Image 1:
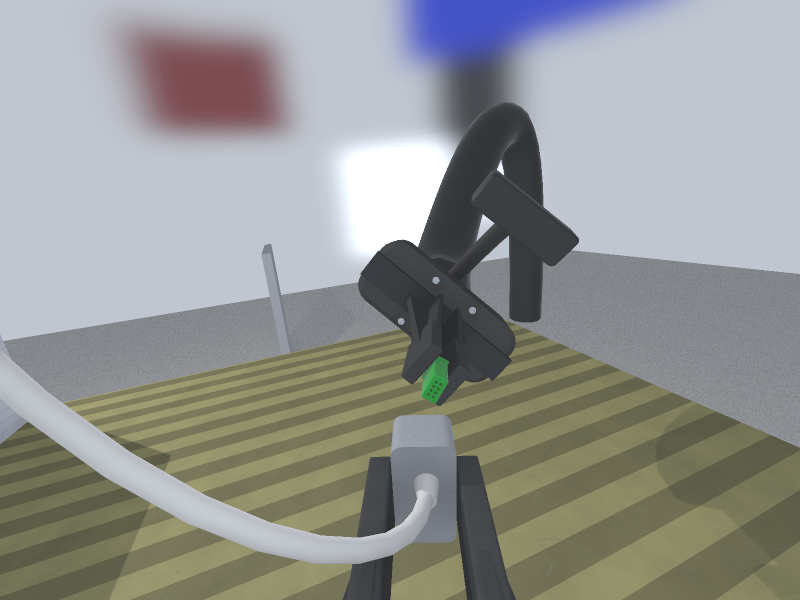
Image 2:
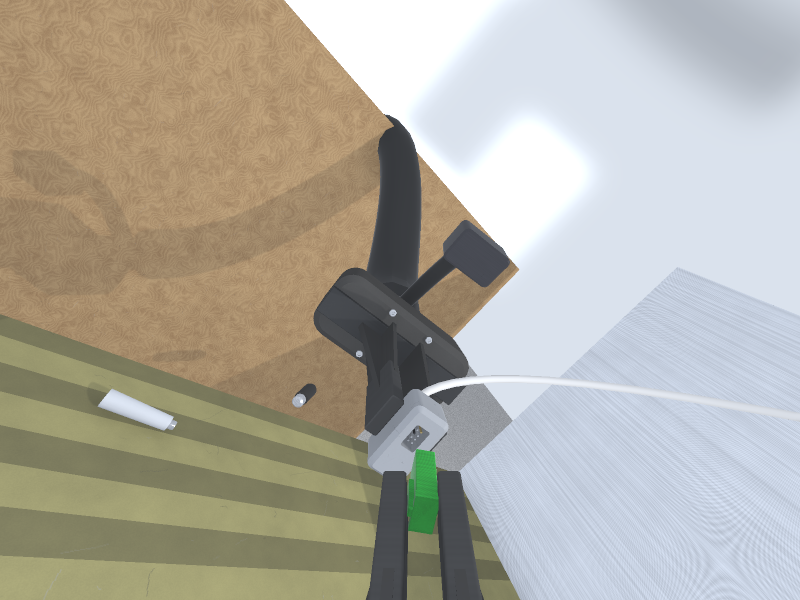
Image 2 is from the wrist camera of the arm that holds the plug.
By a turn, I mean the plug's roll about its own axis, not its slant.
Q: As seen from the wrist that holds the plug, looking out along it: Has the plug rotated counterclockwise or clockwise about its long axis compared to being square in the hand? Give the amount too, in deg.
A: 12° clockwise

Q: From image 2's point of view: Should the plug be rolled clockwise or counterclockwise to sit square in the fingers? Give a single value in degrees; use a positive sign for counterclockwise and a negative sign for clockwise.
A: 12

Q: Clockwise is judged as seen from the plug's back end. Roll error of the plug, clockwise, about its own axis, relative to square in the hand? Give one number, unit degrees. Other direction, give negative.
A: 12
